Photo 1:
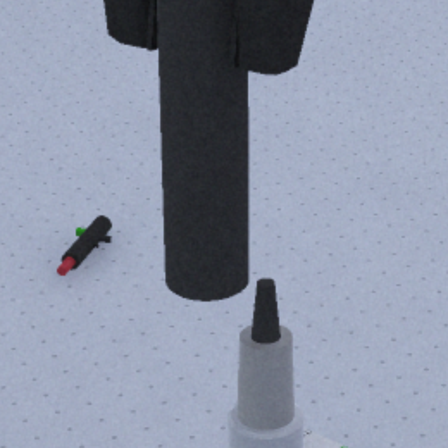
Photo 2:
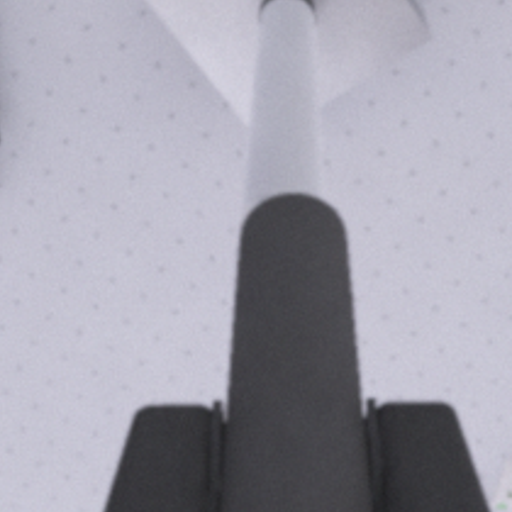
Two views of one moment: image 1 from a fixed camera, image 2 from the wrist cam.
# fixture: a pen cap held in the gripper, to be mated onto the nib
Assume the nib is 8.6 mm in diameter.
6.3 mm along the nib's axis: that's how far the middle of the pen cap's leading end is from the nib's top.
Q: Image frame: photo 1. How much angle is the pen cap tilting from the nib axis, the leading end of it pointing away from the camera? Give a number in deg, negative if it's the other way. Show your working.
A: If it were straight, the pen cap would be seen about 61° from end-on
It's seen about 61° from end-on
Its rear end leans 61 - 61 = 0°
Final answer: 0

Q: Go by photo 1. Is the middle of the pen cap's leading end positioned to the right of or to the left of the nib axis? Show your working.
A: Leading end at [207, 281], nib at [265, 282]
Gap along the axis ≈ 6.3 mm
Pushed straight on, it lands at [208, 321]
Its miss has a component of 58.0 px to the left
Scale that way ≈ 7.2 px/mm
Offset = 58.0 / 7.2 = 8.1 mm
Final answer: Left

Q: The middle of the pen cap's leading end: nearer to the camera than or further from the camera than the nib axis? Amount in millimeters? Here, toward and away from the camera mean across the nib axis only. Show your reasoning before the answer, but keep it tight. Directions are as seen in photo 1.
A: Photo 1: leading end at [207, 281], nib at [265, 282]
Photo 2: leading end at [293, 239], nib at [282, 317]
Let g be the gap along the axis, d the offset away from photo 1's camera, and s the offset to the right in photo 1
s ≈ -8.1 mm
In photo 1 it looks 0.1 mm out along the axis: 0.87 g + 0.49 d + 0.01 s = 0.1
In photo 2 it looks 1.1 mm across the axis (right is positive): 0.53 d - 0.85 s = 1.1
Solving: g = 6.4 mm, d = -10.9 mm
Final answer: 10.9 mm nearer

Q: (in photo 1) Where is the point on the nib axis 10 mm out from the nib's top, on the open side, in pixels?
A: [265, 219]

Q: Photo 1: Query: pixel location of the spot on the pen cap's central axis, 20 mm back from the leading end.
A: [205, 145]

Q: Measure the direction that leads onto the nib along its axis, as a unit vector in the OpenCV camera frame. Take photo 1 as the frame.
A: [-0.01, 0.90, 0.44]

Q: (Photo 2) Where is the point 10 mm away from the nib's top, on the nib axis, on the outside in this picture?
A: [281, 365]

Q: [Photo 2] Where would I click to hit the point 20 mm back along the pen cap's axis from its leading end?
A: [294, 342]

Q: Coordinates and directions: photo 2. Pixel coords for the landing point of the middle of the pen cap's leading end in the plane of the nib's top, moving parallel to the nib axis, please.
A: [293, 213]
